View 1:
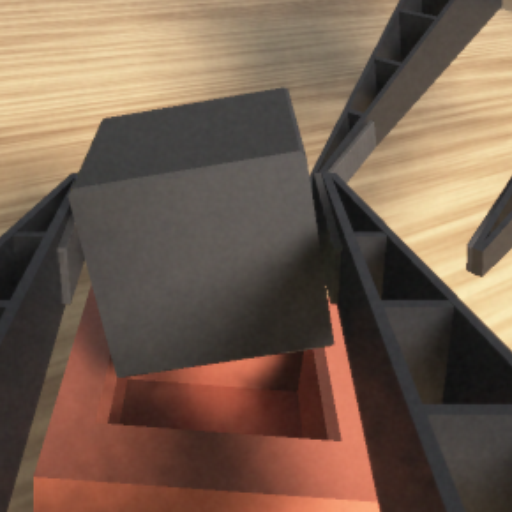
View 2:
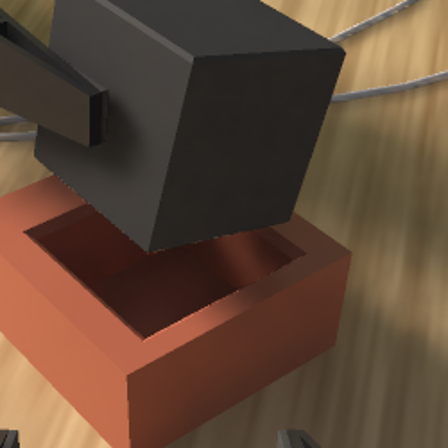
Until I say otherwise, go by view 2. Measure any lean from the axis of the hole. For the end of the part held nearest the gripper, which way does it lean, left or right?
right
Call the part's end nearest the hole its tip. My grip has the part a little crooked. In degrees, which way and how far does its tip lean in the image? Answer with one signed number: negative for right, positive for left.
13°
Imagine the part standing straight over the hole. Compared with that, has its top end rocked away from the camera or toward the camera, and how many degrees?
Away from the camera, 9 degrees.
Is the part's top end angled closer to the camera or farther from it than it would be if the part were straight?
It's angled farther from the camera.
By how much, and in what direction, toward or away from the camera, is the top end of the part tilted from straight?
9° away from the camera
